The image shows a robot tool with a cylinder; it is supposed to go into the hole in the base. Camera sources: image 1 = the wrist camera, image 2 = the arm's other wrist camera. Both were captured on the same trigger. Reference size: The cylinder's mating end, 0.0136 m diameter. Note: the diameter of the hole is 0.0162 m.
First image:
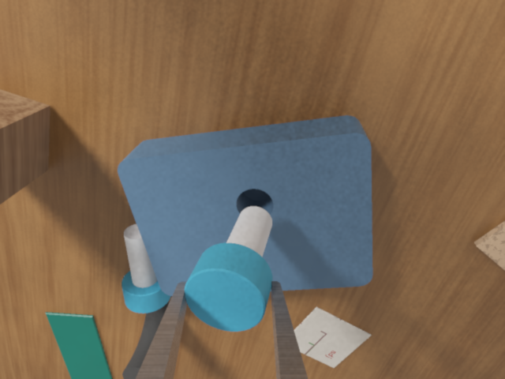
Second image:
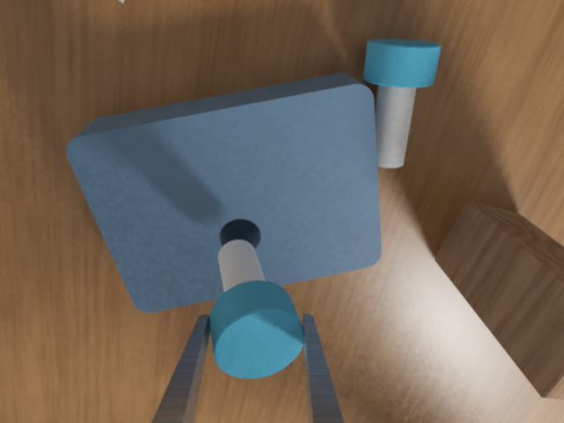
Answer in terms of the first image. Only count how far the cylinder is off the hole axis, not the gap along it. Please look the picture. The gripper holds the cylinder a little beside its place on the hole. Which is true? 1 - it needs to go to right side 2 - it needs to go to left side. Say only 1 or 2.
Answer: 2
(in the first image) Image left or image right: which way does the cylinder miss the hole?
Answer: Image right
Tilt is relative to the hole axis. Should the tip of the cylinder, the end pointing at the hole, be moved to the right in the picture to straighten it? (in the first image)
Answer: No
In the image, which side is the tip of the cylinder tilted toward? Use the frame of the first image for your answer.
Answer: Right
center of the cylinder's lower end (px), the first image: x=255, y=221
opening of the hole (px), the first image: x=254, y=205
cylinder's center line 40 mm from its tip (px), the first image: x=227, y=292
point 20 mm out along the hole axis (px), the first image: x=249, y=232
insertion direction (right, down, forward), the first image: [0.08, -0.47, 0.88]
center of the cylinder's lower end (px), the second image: x=236, y=255
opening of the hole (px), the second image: x=240, y=237
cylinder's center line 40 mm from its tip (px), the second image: x=257, y=334
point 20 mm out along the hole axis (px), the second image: x=241, y=267
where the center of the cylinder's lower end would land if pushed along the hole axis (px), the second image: x=236, y=237
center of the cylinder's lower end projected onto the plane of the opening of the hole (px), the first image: x=258, y=204
